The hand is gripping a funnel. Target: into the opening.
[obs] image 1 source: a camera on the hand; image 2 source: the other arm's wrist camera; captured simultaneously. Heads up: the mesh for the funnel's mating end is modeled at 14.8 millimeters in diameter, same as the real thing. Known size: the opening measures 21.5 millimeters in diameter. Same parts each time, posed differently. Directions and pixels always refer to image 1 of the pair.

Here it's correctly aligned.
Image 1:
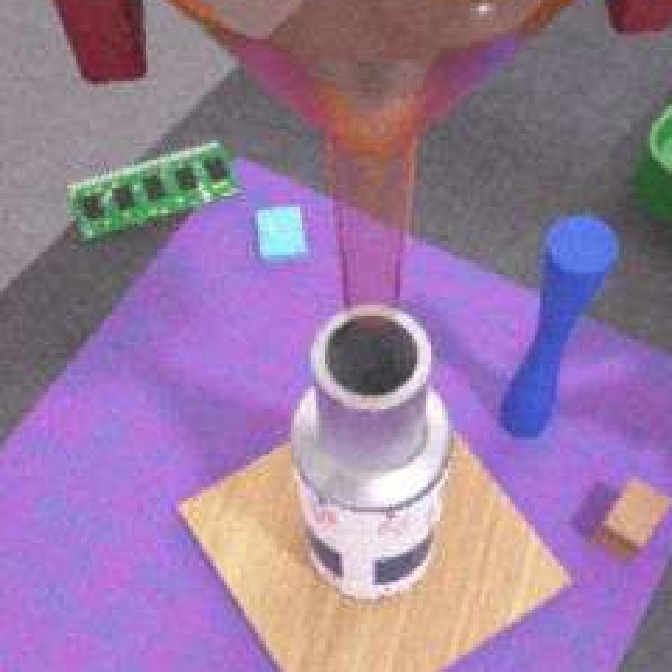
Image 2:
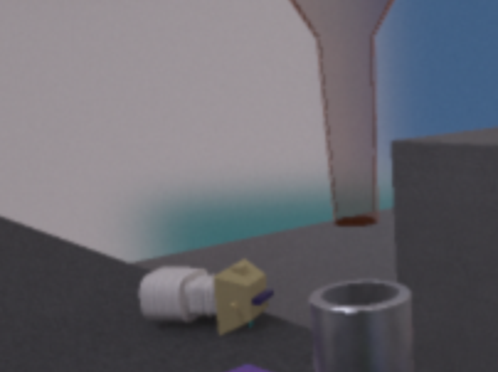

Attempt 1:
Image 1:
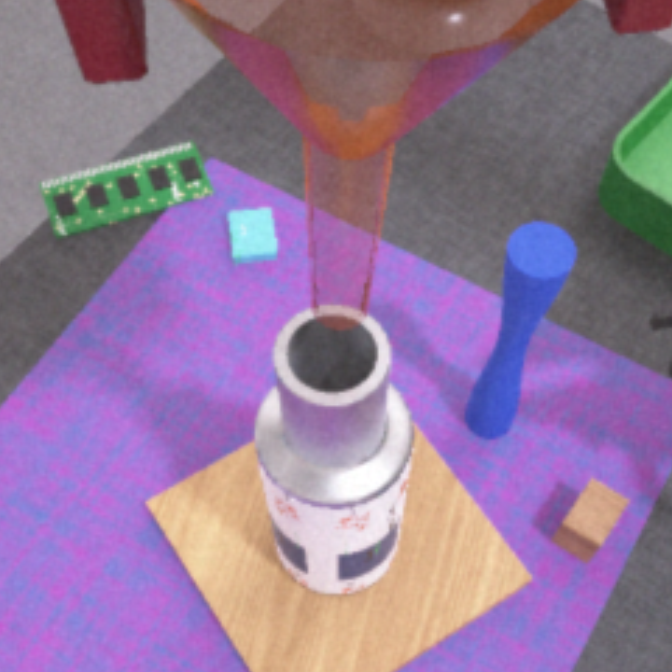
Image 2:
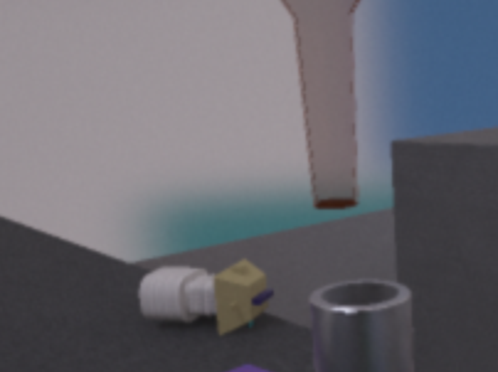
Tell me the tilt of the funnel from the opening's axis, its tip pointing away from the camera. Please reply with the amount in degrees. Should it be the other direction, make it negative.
0

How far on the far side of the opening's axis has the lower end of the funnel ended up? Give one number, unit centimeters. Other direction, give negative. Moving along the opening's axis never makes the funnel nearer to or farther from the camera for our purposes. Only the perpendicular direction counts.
-0.47

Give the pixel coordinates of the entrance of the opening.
(332, 352)

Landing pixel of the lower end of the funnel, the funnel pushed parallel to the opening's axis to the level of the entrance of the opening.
(340, 370)

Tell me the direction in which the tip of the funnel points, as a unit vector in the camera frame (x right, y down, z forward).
[-0.07, 0.37, 0.93]

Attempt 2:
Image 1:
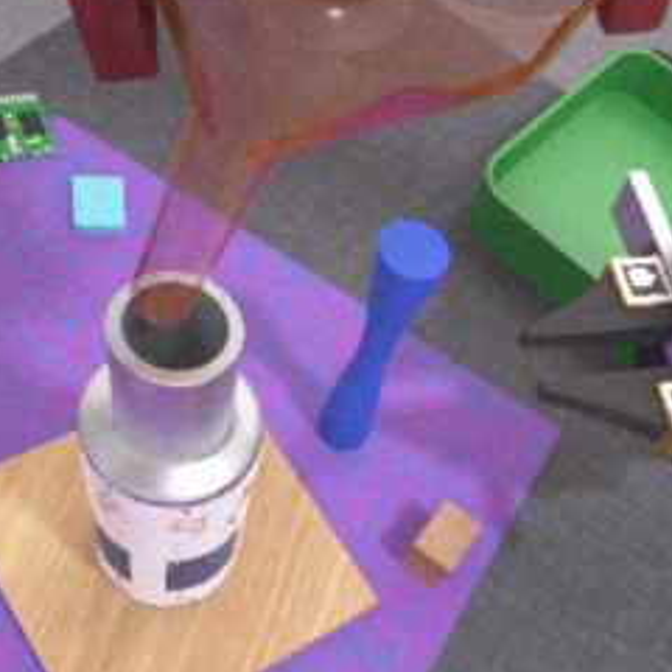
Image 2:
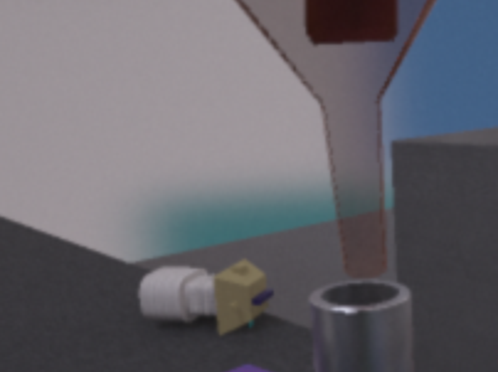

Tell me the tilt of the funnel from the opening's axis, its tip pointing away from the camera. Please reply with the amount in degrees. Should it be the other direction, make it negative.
-1

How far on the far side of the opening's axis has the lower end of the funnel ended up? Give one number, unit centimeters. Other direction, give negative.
0.13

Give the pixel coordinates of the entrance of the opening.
(175, 325)

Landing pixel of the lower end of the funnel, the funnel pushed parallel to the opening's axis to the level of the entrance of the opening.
(159, 318)

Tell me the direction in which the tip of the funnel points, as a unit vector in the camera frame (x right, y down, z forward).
[-0.47, 0.37, 0.80]
